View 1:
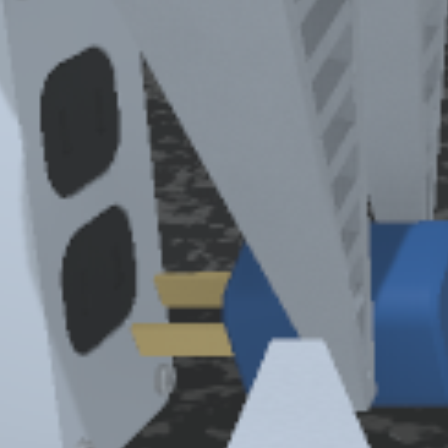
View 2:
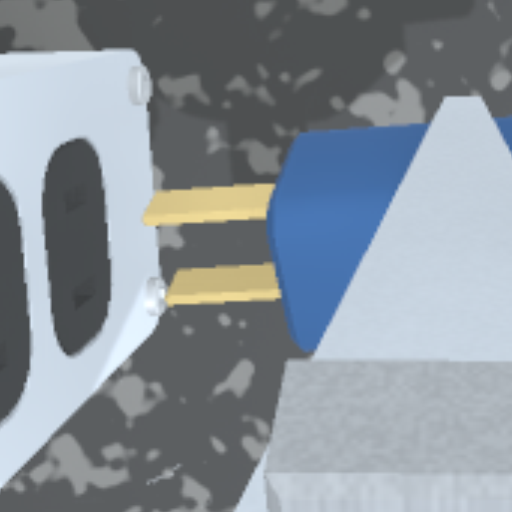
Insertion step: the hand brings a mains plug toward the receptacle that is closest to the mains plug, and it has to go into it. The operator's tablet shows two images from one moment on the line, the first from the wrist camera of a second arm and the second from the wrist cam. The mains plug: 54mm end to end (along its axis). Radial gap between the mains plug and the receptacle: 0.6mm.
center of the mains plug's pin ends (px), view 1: (146, 314)
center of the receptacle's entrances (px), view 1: (101, 279)
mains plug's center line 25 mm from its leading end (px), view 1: (286, 314)
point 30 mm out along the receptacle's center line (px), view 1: (264, 290)
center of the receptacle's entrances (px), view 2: (80, 245)
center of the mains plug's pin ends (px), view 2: (159, 248)
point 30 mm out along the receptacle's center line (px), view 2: (307, 239)
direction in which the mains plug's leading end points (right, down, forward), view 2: [-0.99, 0.07, 0.11]
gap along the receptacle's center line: 8.9 mm
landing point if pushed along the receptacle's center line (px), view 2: (95, 250)
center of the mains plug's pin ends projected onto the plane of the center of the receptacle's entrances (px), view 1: (99, 310)

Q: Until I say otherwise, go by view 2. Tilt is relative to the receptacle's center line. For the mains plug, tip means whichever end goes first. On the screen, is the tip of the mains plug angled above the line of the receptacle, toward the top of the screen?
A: No

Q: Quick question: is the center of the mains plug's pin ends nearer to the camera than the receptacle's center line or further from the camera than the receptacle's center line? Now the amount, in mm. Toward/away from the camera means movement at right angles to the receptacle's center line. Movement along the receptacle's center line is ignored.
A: 5.3 mm further

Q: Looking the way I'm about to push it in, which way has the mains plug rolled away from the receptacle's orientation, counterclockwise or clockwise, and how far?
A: Counterclockwise, 19°.

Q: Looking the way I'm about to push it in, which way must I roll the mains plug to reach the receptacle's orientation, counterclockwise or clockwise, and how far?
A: Clockwise, 19°.

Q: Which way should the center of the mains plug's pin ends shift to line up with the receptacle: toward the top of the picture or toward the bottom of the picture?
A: up

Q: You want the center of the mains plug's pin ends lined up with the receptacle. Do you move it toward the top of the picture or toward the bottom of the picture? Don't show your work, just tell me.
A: up

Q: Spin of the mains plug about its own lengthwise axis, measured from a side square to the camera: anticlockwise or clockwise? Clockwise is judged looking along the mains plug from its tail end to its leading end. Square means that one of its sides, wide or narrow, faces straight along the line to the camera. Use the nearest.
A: anticlockwise

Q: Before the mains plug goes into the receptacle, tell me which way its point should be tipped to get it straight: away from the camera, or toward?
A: Toward

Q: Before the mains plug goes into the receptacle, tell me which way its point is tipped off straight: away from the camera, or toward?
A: Away
